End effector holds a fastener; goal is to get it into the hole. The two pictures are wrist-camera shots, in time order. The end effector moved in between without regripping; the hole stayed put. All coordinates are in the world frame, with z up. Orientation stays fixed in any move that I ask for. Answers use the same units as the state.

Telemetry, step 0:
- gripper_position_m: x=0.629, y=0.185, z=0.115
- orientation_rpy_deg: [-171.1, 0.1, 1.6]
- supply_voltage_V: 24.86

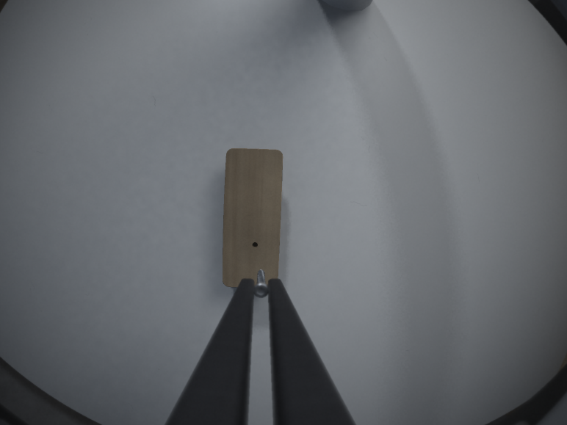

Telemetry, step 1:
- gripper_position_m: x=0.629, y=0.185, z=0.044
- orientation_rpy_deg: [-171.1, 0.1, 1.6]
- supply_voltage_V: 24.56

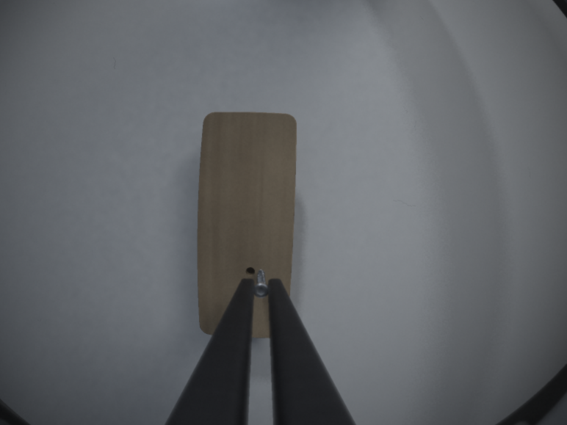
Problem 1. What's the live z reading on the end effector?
0.044 m
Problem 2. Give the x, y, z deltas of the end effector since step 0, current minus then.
x=0.000, y=0.000, z=-0.071
